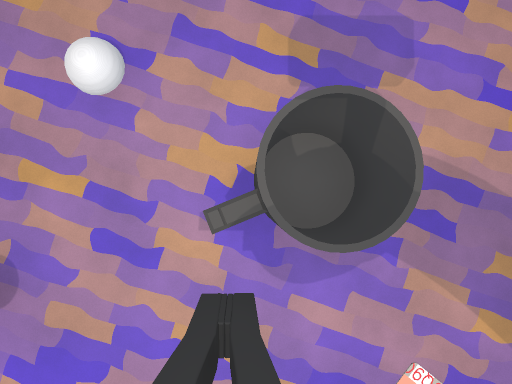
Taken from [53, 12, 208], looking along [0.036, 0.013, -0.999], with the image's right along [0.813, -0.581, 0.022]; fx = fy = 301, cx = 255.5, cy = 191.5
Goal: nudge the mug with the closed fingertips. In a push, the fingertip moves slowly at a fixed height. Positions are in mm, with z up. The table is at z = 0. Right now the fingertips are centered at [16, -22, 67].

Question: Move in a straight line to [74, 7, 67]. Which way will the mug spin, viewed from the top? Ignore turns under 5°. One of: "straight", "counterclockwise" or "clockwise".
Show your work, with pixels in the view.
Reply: The push goes from [228, 309] to [292, 183].
In the view, it goes mostly up.
The center of mass is at [307, 180]. Projected to the push's height, it's at [320, 176].
The push's line passes left of the center of mass.
Pushing up, left of the center of mass, turns it clockwise.
Answer: clockwise
